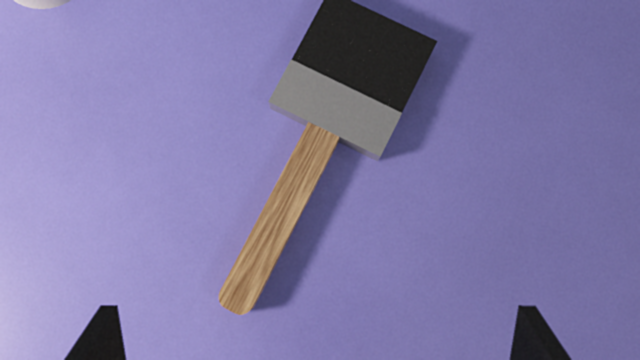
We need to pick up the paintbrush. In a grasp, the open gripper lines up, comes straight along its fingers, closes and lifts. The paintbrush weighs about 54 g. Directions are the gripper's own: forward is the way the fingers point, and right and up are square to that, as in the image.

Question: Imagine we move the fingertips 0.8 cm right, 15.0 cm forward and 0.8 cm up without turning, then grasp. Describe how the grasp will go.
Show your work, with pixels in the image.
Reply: Open fingertips: [242, 131] and [425, 131]
Their height above the table: 2.1 cm
Way in: clear.
Between the pads: nothing. They close 0.4 cm short of it.
Answer: The fingers miss it, and close on air.

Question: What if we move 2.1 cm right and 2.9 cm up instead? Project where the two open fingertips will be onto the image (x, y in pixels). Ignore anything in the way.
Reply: [204, 226] and [630, 226]

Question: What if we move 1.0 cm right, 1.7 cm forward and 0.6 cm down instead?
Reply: [183, 313] and [523, 313]

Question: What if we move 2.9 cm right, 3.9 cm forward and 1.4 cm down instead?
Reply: [263, 293] and [553, 294]
